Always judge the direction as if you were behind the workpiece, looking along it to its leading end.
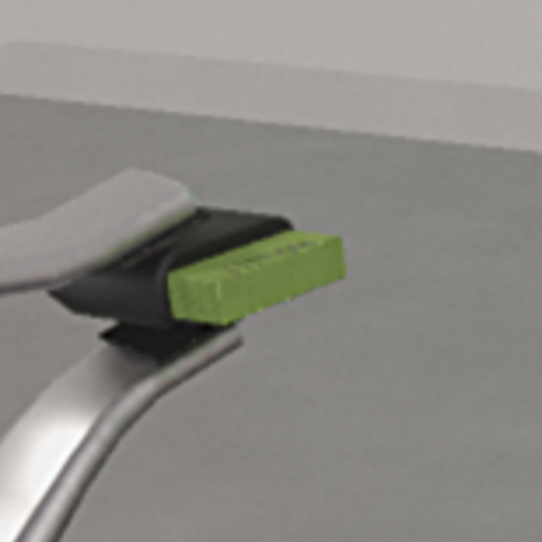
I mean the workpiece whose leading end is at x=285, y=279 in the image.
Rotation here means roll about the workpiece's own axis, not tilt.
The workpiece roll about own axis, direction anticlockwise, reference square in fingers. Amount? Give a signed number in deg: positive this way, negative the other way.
17
